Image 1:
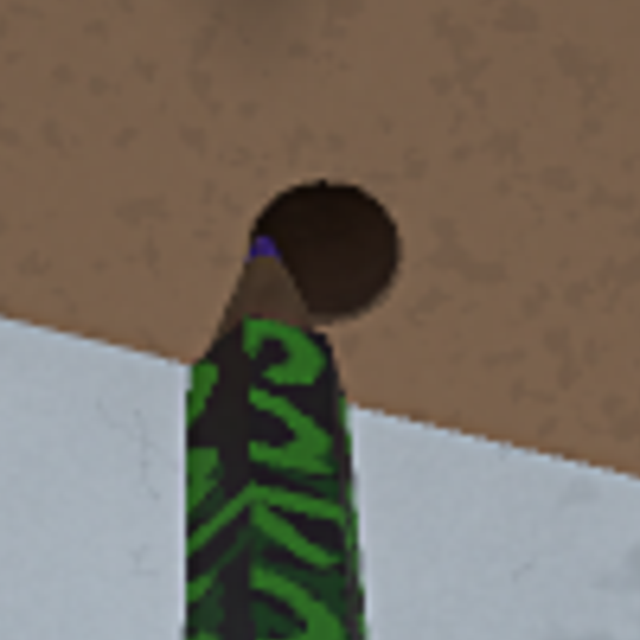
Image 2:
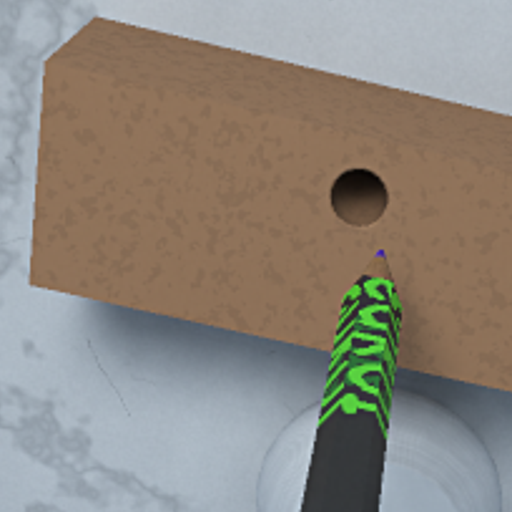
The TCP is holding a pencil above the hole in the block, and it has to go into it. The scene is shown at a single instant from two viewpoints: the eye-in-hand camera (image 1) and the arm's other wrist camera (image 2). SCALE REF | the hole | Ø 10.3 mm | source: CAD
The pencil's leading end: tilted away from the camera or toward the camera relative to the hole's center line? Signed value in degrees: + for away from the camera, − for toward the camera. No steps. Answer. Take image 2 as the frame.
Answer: -3
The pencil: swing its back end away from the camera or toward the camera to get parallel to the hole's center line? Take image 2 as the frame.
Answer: Toward
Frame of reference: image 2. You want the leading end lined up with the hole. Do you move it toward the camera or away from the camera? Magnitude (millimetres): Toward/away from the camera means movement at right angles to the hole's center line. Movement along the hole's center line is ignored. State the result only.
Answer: 4.9 mm toward
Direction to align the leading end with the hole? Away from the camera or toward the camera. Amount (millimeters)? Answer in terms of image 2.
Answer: 4.9 mm toward
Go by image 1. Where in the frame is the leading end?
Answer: (262, 242)
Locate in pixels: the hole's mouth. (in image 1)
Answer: (324, 252)
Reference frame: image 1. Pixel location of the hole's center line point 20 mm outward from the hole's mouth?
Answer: (329, 391)
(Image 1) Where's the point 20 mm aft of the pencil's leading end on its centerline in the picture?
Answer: (267, 375)
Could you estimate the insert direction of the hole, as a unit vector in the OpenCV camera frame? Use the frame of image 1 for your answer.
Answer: [-0.01, -0.40, 0.92]
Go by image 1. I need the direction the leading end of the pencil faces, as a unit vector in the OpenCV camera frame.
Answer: [-0.03, -0.36, 0.93]
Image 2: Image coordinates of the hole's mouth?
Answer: (358, 198)
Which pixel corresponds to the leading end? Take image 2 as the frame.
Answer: (381, 251)
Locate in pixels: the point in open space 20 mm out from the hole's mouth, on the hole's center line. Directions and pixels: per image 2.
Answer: (351, 234)
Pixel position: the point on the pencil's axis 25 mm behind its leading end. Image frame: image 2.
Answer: (371, 310)
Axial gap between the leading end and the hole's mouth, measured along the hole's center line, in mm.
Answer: 11.3 mm
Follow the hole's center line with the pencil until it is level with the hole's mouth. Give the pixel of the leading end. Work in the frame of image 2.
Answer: (384, 231)
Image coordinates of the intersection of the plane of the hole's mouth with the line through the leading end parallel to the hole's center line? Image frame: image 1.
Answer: (263, 170)
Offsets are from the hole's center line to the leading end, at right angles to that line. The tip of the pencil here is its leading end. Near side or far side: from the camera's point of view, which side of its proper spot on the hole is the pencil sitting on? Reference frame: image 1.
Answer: Near side
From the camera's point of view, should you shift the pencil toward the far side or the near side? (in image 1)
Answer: The far side
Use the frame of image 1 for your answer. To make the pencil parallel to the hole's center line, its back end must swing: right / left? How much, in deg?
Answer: 1 degree left
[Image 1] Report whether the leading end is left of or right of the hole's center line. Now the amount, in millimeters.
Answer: 4.0 mm left
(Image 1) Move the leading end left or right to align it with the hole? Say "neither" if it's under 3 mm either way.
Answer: Right
